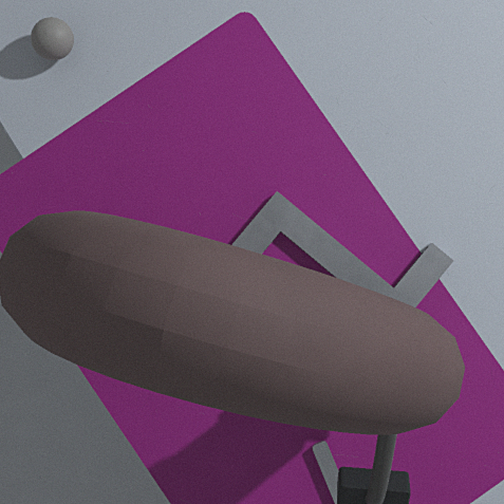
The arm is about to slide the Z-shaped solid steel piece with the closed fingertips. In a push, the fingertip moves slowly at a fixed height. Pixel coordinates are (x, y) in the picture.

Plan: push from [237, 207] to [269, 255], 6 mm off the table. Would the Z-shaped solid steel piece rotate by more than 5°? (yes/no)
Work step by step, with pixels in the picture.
In the picture, it goes mostly down.
The center of mass is at [336, 259].
The push's line passes left of the center of mass.
Pushing down, left of the center of mass, turns it counterclockwise.
Answer: yes
